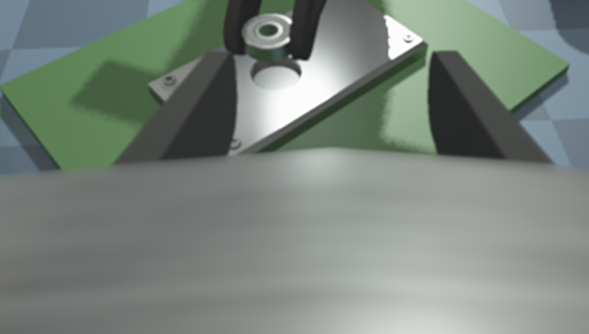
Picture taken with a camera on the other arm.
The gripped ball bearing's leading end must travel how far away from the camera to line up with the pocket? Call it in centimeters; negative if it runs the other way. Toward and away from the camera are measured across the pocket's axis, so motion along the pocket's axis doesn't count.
1.6
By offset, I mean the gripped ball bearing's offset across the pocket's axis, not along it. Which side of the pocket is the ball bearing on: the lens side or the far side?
the lens side
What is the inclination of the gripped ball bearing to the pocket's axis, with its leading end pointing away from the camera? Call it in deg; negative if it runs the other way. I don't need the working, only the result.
0
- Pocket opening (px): (276, 72)
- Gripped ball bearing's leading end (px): (270, 44)
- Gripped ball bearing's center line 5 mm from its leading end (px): (268, 31)
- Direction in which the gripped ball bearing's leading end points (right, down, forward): [0.02, 0.71, 0.70]
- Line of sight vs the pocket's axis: 47°
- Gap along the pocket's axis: 2.7 cm
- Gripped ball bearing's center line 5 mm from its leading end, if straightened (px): (269, 31)
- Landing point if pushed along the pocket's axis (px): (272, 105)
